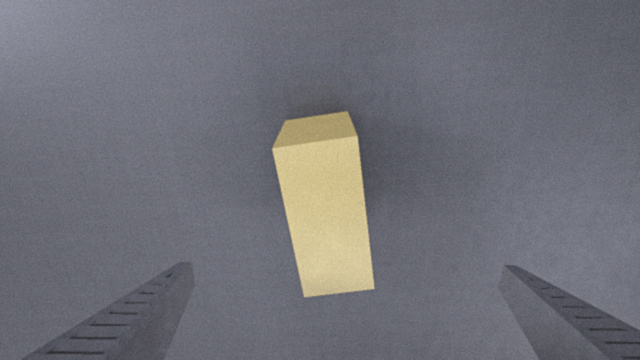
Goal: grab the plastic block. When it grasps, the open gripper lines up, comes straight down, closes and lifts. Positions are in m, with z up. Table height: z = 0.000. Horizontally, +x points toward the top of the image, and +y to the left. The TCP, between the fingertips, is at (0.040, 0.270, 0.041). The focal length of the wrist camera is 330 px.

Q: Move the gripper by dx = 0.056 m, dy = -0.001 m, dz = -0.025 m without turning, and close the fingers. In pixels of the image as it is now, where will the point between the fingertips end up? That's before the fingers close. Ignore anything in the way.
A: (350, 99)

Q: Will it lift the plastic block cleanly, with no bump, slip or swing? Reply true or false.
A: false

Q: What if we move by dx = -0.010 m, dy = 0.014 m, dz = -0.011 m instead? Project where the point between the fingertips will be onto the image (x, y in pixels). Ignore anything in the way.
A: (307, 278)

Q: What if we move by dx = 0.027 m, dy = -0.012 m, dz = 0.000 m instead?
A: (389, 205)

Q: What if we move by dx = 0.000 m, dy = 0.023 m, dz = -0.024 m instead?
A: (287, 238)

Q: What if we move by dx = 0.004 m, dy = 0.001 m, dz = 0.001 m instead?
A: (345, 265)
